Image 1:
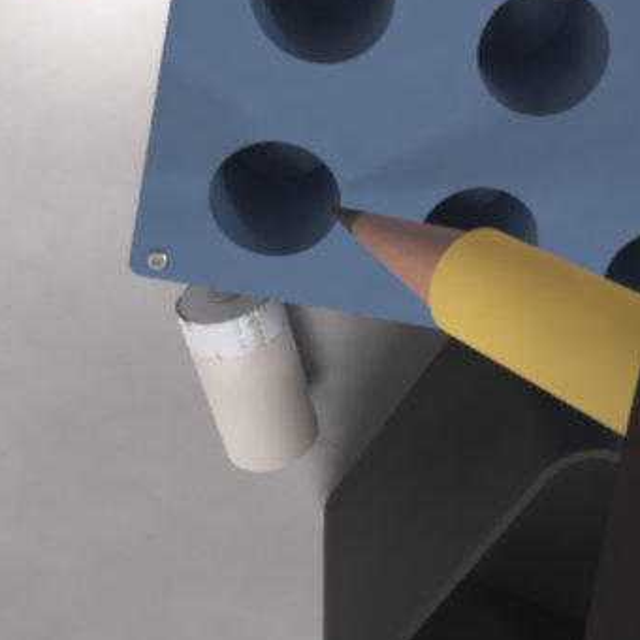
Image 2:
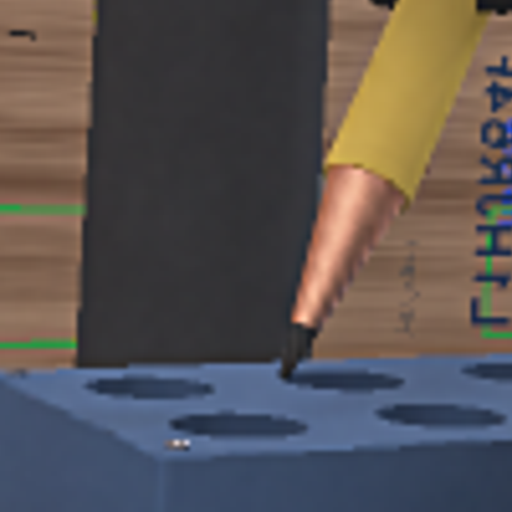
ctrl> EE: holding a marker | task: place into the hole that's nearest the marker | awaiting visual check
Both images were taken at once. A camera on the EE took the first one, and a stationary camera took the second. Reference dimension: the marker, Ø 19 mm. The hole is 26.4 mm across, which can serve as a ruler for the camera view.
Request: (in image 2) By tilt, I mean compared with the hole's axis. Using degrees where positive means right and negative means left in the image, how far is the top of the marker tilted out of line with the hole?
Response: 20°
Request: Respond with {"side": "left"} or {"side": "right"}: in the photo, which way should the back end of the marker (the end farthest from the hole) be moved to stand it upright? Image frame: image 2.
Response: {"side": "left"}
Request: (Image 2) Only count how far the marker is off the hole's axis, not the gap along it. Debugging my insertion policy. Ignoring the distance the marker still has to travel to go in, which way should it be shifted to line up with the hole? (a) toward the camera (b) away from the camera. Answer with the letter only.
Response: a
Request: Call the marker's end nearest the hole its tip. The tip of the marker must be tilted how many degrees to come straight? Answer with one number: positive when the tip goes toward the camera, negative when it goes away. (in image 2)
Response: -28°
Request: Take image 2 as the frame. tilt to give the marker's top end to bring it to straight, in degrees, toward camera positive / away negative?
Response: +28°
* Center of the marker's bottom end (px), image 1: (333, 210)
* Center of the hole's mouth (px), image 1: (275, 200)
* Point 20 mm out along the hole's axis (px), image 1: (270, 250)
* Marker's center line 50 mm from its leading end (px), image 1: (503, 297)
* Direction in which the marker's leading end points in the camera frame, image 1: [-0.66, -0.31, 0.69]
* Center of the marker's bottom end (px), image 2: (283, 378)
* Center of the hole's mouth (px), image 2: (238, 425)
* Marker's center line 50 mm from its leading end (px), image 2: (379, 156)
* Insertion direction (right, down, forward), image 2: [-0.05, 1.00, -0.02]
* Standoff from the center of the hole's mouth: 0.78 cm
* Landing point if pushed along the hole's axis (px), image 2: (281, 418)
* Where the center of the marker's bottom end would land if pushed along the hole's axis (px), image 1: (333, 192)
